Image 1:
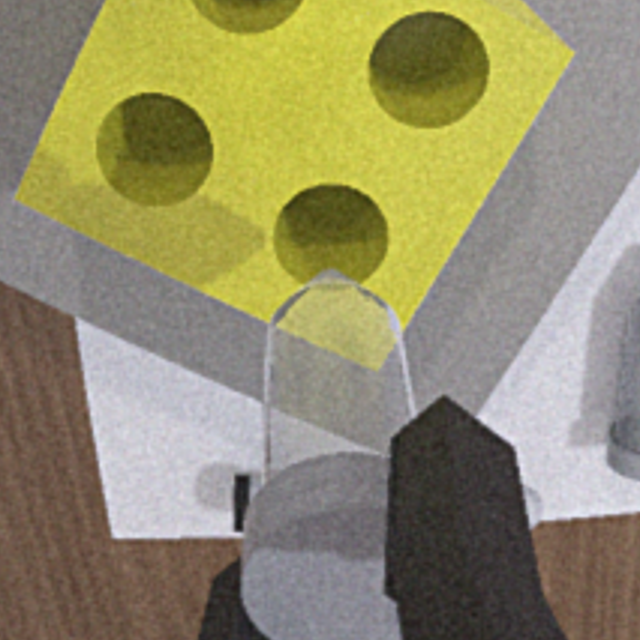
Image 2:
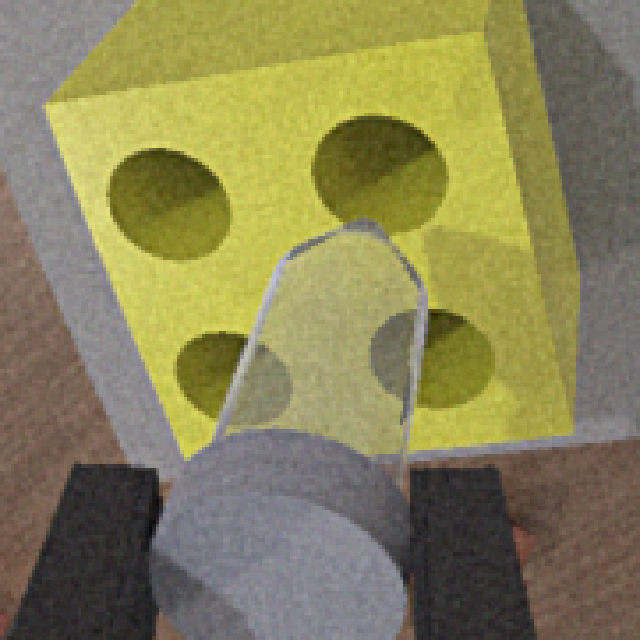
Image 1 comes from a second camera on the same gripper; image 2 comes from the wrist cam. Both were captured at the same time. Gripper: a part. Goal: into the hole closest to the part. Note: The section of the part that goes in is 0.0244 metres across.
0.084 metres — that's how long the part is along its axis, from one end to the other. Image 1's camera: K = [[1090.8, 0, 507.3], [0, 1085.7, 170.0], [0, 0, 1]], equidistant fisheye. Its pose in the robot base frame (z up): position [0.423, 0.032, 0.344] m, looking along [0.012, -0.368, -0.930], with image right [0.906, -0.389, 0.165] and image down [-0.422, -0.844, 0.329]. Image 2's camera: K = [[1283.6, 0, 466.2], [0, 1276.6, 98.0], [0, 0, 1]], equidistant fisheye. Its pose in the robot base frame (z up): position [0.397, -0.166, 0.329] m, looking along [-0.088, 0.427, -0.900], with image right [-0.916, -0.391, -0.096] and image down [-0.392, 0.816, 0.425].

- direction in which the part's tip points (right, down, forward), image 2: [0.05, -0.38, 0.92]
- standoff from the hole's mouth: 20.6 mm
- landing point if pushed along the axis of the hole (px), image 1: (329,242)
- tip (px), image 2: (365,234)
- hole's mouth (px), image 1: (331,238)
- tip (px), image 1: (330,283)

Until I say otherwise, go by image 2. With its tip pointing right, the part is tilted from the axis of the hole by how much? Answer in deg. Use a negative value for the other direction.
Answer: -1
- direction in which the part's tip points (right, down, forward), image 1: [-0.17, -0.39, 0.90]

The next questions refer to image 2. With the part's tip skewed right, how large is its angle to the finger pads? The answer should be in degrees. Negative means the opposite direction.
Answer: 6
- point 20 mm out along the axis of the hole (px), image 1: (332,278)
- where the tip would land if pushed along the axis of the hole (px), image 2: (384,175)
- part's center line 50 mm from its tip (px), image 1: (340,437)

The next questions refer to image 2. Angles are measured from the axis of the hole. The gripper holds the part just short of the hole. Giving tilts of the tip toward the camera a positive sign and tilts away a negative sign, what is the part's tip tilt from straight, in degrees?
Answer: -3°

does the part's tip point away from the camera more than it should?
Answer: yes
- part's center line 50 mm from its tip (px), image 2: (319,413)
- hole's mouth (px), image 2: (379,176)
